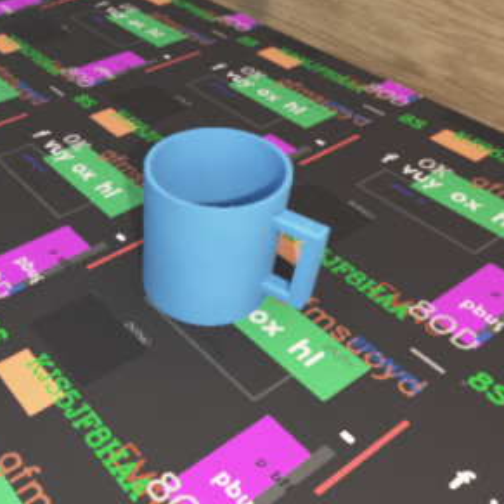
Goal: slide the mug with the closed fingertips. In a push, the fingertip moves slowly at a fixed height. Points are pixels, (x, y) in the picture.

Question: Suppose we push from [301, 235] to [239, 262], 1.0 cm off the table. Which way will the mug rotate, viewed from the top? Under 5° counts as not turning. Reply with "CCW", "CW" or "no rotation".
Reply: no rotation
